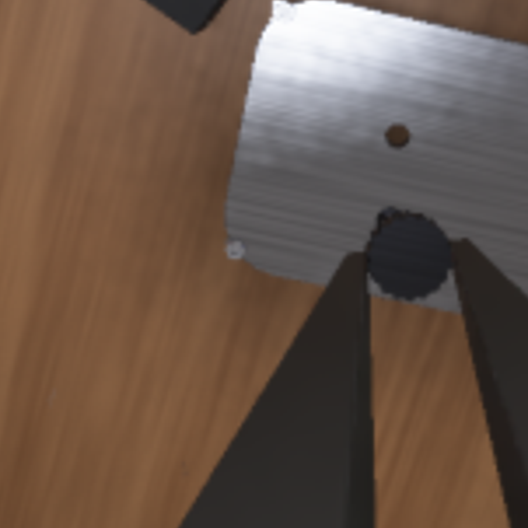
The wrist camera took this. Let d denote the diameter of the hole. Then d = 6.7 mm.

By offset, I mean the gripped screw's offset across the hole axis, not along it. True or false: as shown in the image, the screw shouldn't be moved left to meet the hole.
True
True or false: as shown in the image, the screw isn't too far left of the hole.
False
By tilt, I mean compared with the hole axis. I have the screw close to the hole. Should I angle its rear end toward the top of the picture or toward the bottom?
Bottom
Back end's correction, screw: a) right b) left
b
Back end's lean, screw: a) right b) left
a
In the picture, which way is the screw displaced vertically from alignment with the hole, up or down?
Down
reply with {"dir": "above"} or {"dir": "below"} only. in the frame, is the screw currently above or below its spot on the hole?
{"dir": "below"}
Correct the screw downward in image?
No
